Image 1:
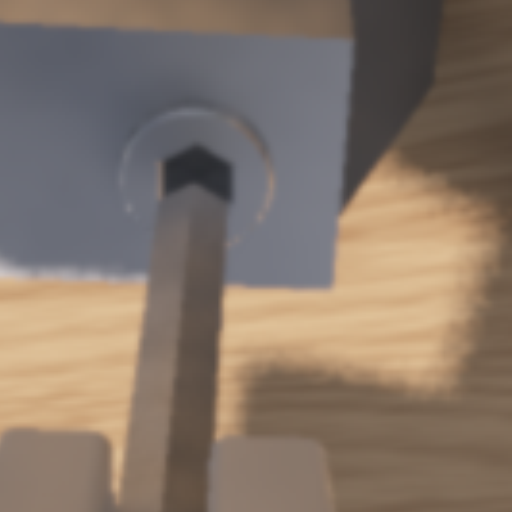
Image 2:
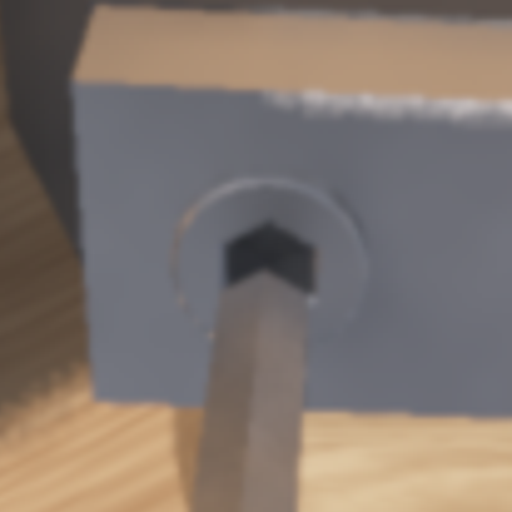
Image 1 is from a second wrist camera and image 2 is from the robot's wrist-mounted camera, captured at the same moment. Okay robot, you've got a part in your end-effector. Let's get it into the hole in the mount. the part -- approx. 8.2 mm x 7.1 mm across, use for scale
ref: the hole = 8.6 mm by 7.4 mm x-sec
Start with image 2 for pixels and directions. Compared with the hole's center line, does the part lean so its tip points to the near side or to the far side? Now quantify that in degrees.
0°
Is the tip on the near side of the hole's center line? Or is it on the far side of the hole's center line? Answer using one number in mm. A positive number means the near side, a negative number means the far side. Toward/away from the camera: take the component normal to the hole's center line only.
0.1
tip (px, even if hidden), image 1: x=193, y=217
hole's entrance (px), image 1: x=196, y=183
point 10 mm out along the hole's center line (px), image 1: x=191, y=230
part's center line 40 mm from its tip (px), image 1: x=170, y=458
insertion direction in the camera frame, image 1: [-0.02, -0.65, 0.76]
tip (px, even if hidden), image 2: x=264, y=313
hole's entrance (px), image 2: x=269, y=272
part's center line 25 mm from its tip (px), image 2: x=247, y=491
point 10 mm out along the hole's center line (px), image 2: x=263, y=332
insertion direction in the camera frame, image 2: [-0.02, -0.65, 0.76]
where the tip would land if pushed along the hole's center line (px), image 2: x=268, y=271
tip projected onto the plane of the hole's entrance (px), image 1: x=196, y=184
